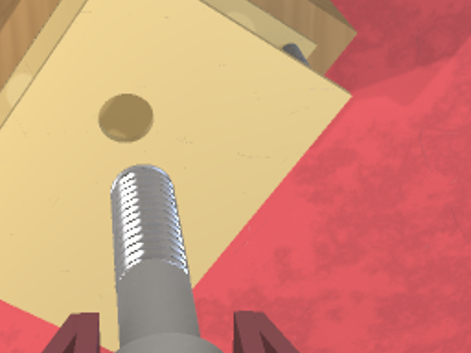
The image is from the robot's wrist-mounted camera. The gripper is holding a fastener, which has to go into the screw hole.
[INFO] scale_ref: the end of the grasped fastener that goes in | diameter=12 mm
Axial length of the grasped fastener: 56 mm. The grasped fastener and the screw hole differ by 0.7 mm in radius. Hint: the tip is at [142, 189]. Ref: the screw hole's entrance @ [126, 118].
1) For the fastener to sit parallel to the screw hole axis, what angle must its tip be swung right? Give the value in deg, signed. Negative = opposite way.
0
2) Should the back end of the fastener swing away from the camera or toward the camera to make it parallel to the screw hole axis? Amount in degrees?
1 degree toward
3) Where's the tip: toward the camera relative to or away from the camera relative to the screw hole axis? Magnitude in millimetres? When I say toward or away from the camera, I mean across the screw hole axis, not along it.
8.3 mm toward
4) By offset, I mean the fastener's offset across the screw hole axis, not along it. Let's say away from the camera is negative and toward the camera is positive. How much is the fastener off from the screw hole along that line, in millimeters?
+8.3 mm
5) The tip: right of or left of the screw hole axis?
right
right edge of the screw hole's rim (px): [153, 115]
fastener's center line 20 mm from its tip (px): [150, 261]
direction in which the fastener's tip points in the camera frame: [-0.08, -0.38, 0.92]
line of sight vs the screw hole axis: 29 degrees
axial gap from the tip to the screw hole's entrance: 42.6 mm
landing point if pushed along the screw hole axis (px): [131, 87]
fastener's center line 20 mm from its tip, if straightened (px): [149, 259]
